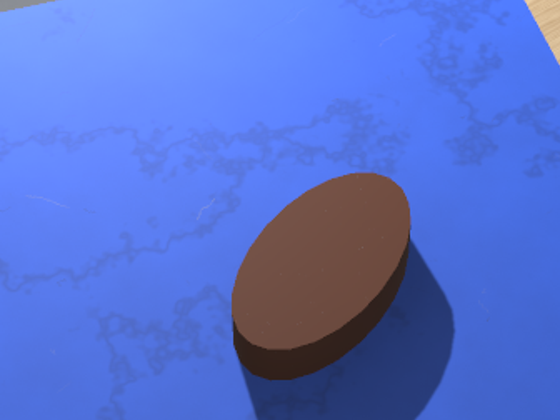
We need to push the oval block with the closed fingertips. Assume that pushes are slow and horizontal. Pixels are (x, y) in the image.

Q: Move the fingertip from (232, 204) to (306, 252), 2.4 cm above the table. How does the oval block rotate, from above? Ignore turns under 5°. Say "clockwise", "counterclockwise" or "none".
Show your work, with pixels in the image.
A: In the image, it goes mostly right.
The center of mass is at (322, 273). Projected to the push's height, it's at (322, 262).
The push's line passes through the center of mass.
Pushing right, through the center of mass, slides it with almost no turn.
Answer: none
